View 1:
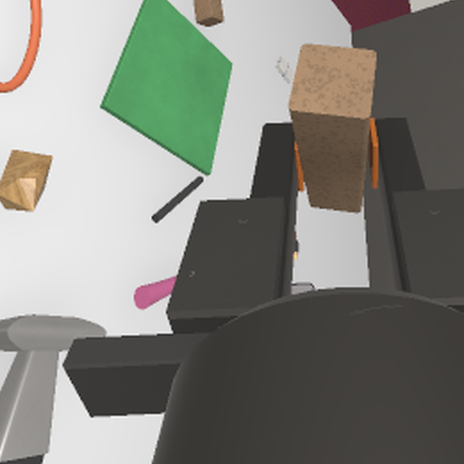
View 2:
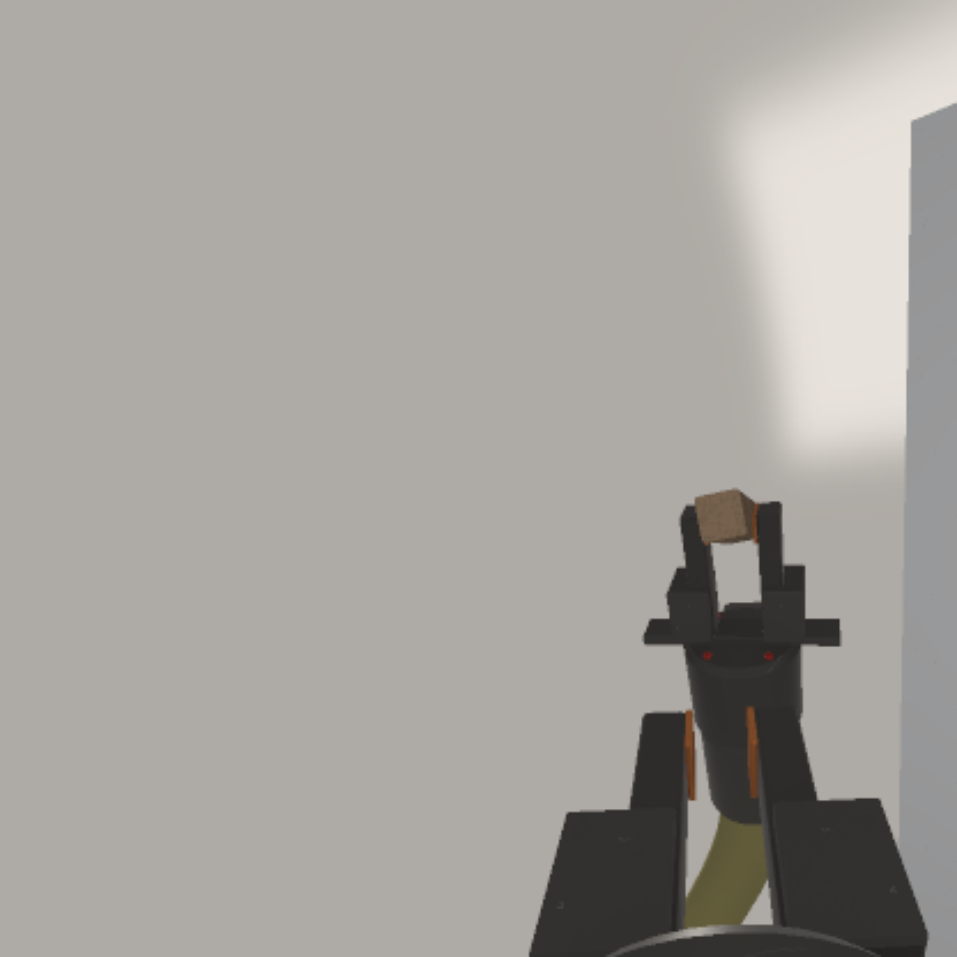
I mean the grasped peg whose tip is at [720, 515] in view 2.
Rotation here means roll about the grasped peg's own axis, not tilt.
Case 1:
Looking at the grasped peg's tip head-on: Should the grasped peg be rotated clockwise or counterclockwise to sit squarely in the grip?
clockwise
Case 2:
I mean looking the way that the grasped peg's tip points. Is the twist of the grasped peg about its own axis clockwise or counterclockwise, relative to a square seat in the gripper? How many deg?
clockwise, 10 degrees
